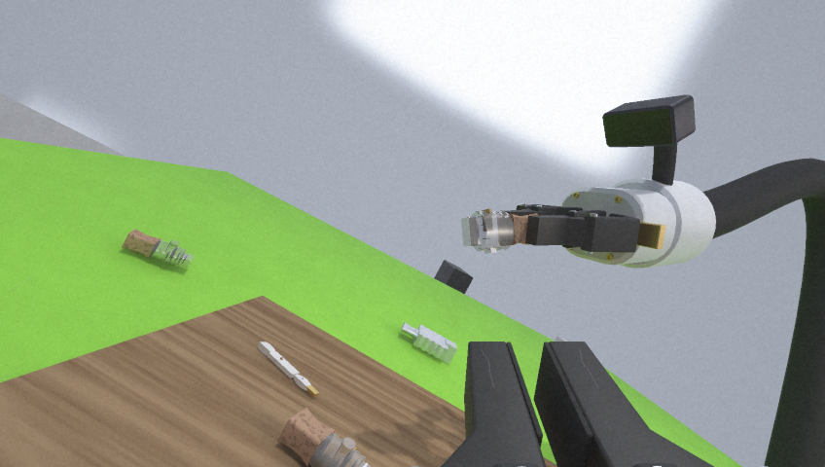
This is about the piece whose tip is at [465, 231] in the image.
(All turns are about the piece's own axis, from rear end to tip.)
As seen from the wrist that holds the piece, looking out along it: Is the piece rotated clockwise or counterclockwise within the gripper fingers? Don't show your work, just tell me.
Clockwise
